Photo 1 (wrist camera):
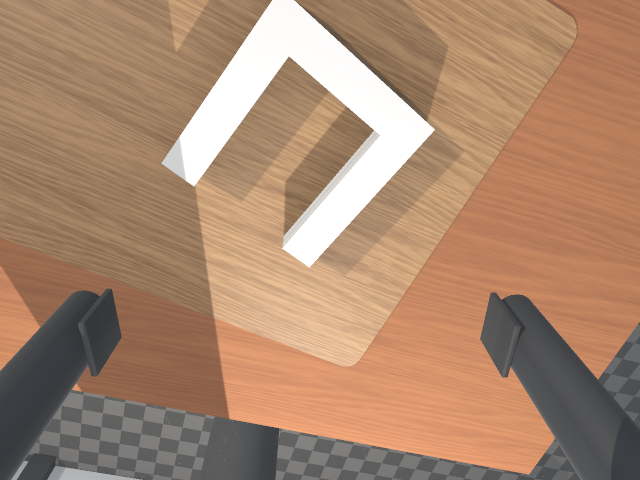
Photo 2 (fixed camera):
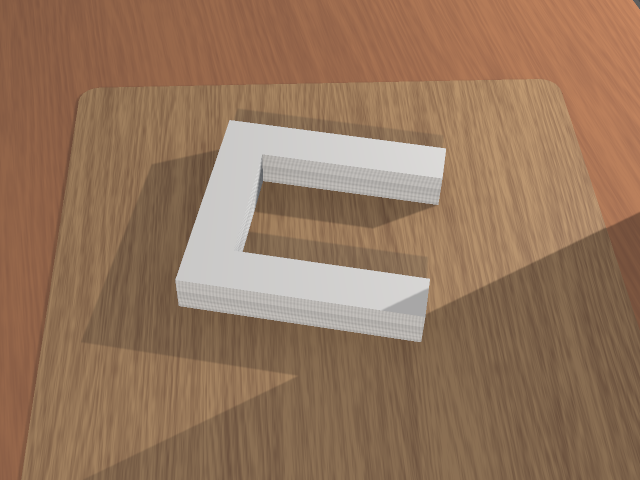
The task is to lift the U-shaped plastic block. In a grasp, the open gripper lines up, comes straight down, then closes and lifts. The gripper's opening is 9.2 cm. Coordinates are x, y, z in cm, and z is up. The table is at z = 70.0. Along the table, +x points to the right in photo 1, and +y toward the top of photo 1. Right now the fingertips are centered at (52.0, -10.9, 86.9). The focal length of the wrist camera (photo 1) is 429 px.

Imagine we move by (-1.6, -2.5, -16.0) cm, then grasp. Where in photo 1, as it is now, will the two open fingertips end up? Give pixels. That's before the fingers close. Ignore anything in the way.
(205, 196) and (355, 198)

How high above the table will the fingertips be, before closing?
0.9 cm

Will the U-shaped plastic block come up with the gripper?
No.

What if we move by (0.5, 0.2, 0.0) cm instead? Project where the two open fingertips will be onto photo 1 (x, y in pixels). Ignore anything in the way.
(136, 306) and (505, 309)
